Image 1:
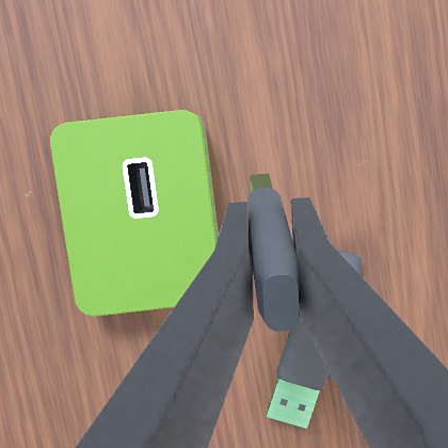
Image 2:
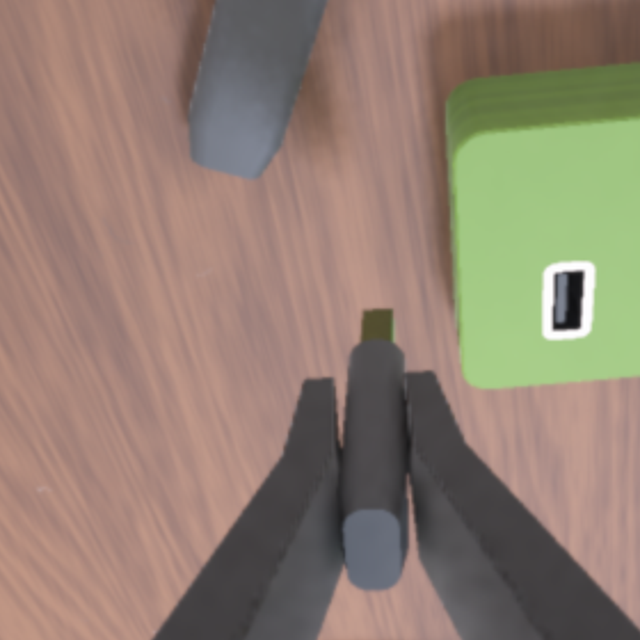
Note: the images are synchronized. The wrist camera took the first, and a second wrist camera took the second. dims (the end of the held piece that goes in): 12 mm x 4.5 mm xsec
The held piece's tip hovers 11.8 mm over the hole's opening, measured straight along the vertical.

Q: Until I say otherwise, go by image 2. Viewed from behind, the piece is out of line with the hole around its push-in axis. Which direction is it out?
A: Clockwise
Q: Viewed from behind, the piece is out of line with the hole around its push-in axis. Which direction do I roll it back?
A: Counterclockwise
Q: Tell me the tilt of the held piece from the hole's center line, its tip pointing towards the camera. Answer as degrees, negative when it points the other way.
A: -16
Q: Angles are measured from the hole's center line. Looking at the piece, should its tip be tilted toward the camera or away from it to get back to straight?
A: toward
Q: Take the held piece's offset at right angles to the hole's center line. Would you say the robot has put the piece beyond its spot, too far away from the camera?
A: No
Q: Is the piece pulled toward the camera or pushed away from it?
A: pulled
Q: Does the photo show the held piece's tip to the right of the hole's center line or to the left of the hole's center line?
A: left
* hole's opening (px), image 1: (140, 188)
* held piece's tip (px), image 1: (261, 197)
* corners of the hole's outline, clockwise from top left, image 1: (126, 163), (147, 161), (154, 211), (133, 214)
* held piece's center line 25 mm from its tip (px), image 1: (269, 241)
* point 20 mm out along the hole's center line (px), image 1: (126, 194)
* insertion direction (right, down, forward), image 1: [-0.04, -0.15, 0.99]
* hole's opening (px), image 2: (567, 301)
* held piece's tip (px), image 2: (379, 345)
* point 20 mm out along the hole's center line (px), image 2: (589, 390)
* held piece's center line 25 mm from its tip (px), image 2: (376, 431)
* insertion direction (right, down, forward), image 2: [-0.04, -0.72, 0.69]
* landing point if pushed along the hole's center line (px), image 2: (376, 294)
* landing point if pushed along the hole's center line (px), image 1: (260, 193)
